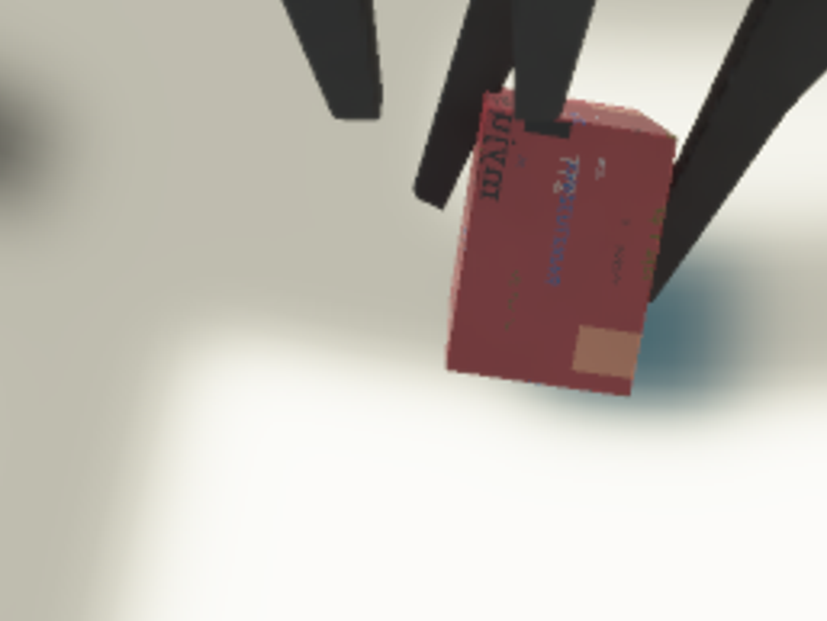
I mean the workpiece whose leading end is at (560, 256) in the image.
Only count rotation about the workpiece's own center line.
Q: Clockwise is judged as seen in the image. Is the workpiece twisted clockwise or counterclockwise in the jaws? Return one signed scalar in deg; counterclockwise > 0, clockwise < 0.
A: 17
